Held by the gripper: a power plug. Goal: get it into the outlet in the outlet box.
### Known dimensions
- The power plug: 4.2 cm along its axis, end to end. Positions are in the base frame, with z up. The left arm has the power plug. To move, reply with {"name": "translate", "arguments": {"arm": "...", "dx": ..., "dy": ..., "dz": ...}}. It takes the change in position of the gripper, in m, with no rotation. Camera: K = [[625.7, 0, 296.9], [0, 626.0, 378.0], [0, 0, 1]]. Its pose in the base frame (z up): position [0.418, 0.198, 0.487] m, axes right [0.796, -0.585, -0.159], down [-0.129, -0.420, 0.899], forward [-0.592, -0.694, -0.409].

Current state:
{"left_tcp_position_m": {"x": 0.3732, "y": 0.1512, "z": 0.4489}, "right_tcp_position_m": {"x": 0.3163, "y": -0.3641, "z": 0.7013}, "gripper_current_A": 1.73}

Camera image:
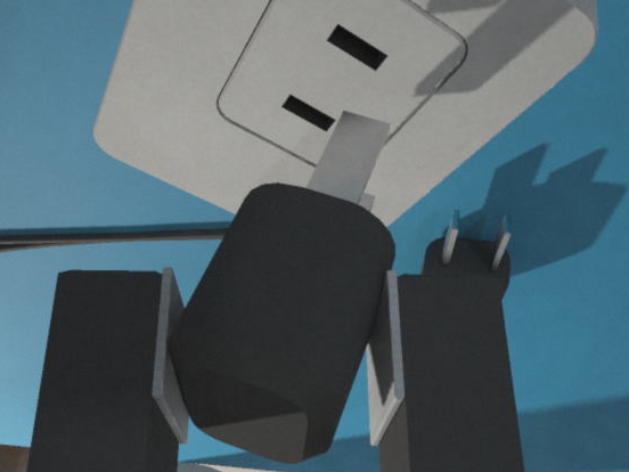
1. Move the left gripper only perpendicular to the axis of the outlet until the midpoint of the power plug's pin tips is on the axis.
{"name": "translate", "arguments": {"arm": "left", "dx": -0.0009, "dy": 0.0077, "dz": 0.0000}}
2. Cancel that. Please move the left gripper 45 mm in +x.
{"name": "translate", "arguments": {"arm": "left", "dx": 0.0450, "dy": 0.0000, "dz": 0.0000}}
